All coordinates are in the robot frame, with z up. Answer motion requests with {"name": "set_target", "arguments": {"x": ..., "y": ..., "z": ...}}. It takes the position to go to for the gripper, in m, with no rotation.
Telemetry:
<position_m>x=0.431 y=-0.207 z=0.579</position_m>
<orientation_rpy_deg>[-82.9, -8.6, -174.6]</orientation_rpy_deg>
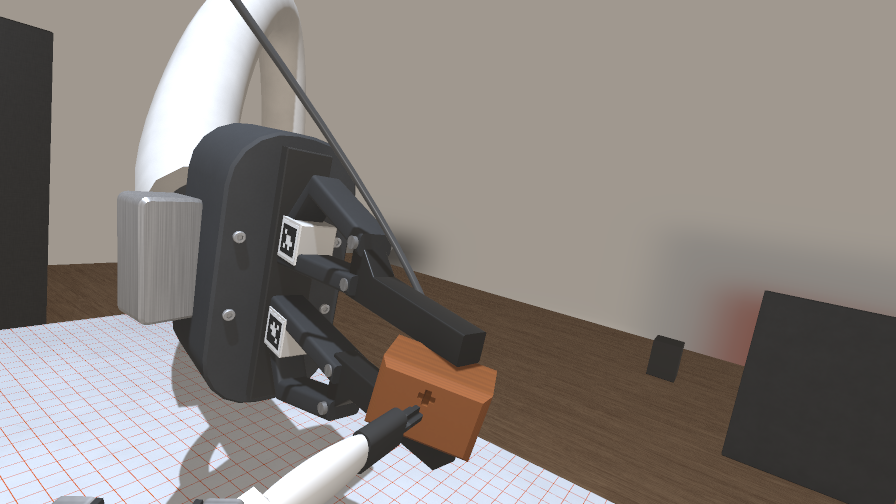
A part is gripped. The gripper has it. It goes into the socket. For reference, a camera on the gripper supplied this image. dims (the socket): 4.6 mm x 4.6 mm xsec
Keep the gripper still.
{"name": "set_target", "arguments": {"x": 0.431, "y": -0.207, "z": 0.579}}
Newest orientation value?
[-82.9, -8.6, -174.6]
